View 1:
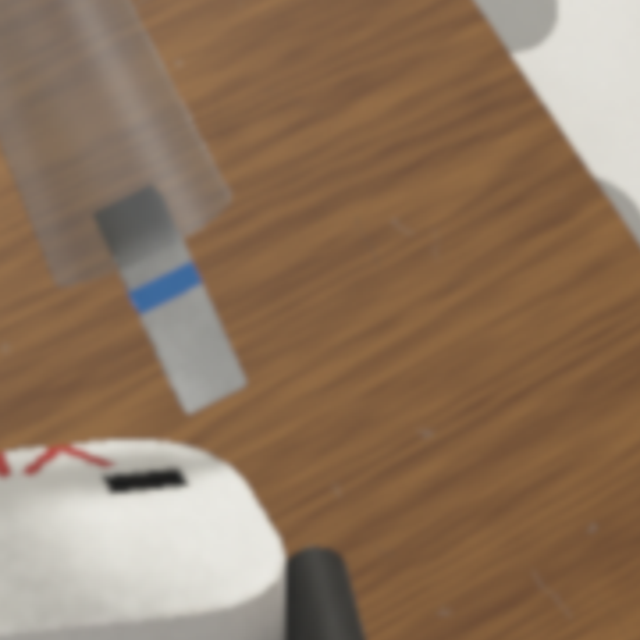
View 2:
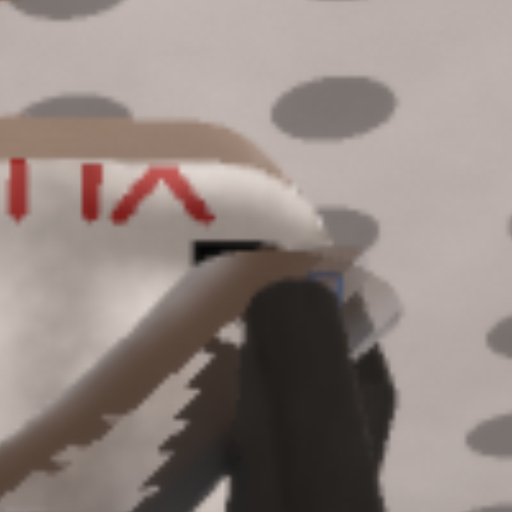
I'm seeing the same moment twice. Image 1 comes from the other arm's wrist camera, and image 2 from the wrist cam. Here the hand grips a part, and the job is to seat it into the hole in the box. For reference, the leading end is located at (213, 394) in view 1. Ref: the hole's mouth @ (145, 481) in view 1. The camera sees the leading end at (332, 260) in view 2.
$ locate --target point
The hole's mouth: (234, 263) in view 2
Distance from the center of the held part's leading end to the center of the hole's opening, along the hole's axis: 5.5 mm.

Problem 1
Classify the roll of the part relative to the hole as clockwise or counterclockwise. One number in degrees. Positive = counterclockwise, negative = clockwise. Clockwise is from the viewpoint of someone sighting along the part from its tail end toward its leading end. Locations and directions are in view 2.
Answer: 2
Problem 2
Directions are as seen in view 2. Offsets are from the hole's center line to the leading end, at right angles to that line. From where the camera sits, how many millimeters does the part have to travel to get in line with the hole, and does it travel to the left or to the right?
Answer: 5.5 mm, to the left
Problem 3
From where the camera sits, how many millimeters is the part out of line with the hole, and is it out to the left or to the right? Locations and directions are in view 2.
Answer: 5.5 mm, to the right
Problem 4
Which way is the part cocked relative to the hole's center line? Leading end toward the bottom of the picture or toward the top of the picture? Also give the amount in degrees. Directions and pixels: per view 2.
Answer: Down, 1 deg
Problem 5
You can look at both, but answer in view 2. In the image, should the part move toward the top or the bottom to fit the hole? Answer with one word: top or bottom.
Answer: bottom
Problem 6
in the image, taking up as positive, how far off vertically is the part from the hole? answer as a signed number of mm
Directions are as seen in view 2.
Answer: +1.4 mm
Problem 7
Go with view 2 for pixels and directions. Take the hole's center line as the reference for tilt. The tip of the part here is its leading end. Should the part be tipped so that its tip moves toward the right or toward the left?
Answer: Its tip should move toward the left.
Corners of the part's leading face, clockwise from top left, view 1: (179, 403), (238, 373), (247, 384), (187, 415)
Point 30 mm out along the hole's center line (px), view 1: (141, 81)
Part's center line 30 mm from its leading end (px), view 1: (49, 34)
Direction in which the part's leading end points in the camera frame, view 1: [0.42, 0.87, 0.28]
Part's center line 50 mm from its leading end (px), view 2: (123, 450)
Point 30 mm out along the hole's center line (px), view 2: (315, 384)
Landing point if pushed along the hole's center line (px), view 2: (317, 241)
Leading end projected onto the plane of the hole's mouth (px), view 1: (213, 462)
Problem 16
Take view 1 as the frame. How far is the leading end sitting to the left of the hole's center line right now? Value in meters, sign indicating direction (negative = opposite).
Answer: -0.0049
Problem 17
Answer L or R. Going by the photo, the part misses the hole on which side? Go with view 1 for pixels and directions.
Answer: R
